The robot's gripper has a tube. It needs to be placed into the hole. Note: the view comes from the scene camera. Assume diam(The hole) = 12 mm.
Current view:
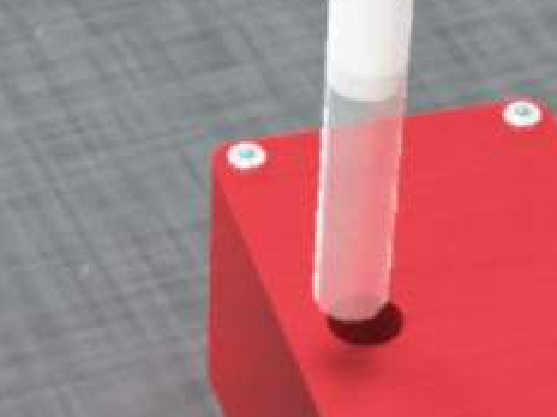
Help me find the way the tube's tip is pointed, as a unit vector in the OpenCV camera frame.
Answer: [-0.03, 0.65, 0.76]
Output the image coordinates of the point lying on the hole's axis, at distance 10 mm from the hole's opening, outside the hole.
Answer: [369, 268]
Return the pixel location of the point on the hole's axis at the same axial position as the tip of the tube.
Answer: [367, 288]
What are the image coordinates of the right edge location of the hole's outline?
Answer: [404, 322]
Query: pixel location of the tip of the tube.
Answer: [350, 298]
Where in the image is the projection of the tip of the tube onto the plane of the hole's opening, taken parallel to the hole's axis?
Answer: [348, 330]
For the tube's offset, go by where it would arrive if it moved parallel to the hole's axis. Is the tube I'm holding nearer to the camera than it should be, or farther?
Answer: It's nearer than it should be.
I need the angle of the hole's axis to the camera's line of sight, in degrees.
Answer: 49
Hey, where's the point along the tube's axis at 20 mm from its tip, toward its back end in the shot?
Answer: [358, 191]
